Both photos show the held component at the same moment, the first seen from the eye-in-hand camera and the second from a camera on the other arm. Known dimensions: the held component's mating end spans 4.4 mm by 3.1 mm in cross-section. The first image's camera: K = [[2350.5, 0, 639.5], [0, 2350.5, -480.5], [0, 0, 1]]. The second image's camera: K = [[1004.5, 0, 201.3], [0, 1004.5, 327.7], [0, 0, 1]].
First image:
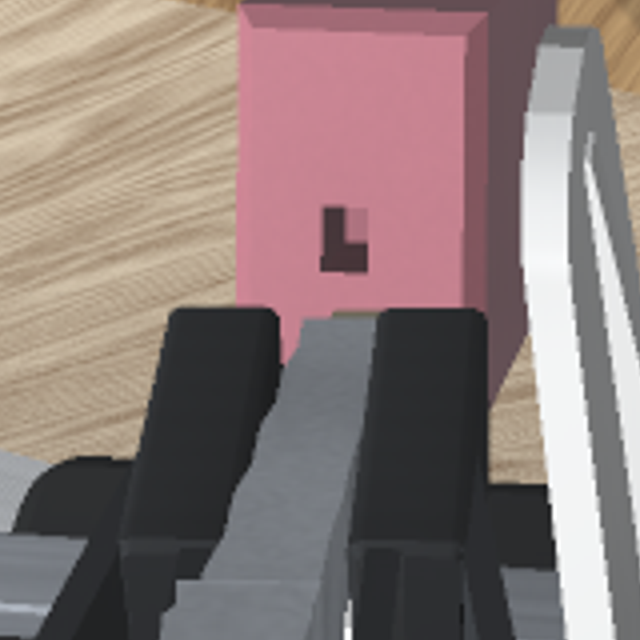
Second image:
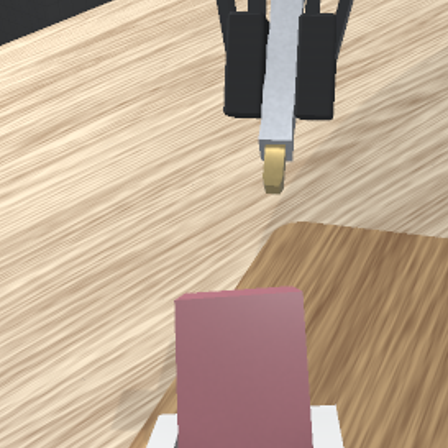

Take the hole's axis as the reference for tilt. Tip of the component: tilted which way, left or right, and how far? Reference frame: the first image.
8° to the left

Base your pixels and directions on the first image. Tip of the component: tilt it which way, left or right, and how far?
8° to the right

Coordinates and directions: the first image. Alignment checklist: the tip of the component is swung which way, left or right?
left

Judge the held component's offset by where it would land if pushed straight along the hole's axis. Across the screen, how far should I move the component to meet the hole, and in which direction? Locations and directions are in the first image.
6.2 mm to the left

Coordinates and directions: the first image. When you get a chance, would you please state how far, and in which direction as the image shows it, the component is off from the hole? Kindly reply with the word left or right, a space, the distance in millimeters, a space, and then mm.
right 6.2 mm

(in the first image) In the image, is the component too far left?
No
